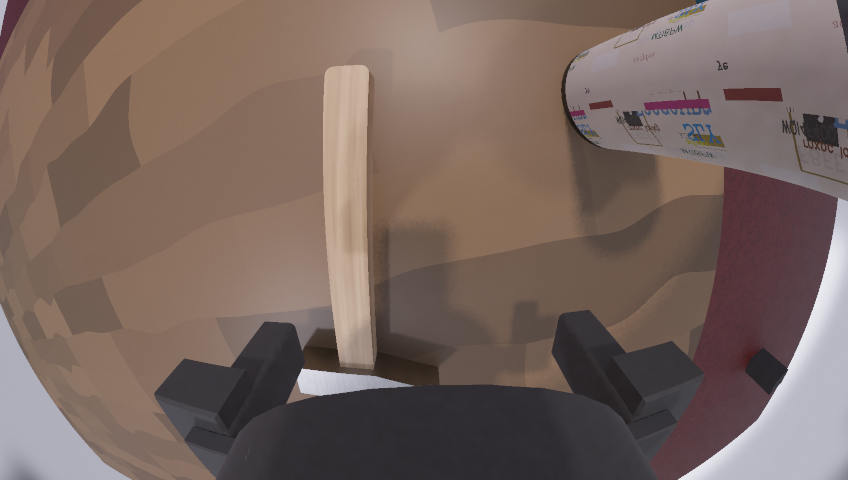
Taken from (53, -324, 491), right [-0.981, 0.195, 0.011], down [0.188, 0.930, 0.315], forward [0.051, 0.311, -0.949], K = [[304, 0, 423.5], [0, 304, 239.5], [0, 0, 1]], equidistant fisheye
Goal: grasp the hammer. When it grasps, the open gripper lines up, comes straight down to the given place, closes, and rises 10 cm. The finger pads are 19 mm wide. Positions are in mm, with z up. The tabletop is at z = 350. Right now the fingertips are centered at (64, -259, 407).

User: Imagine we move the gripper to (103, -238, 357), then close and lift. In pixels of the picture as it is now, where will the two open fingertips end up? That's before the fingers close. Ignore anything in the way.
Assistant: (284, 326) and (448, 326)

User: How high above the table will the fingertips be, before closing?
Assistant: 7 mm

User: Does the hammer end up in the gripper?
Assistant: Yes.

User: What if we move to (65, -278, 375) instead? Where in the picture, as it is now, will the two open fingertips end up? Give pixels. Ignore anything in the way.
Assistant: (309, 264) and (523, 257)

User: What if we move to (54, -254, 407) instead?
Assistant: (329, 353) and (577, 339)
